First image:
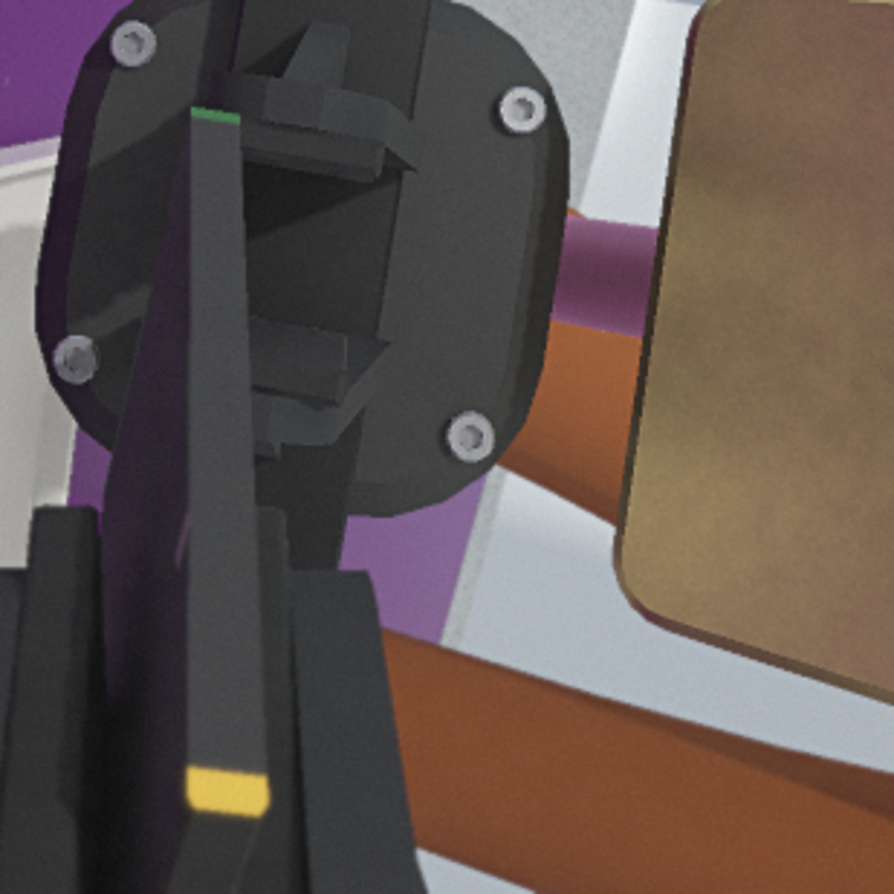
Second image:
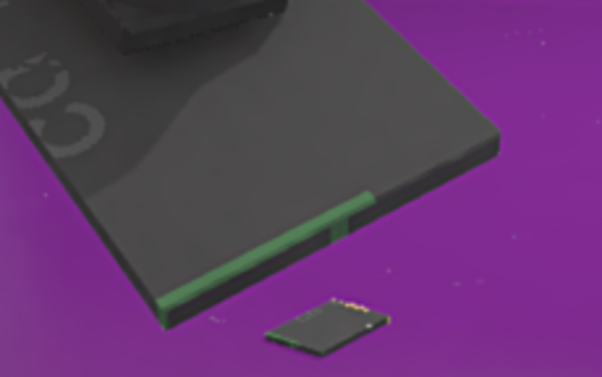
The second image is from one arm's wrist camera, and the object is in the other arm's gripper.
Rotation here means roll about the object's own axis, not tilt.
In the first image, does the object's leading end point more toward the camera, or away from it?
Away
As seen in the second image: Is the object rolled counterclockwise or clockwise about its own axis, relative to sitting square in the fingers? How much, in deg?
11° counterclockwise
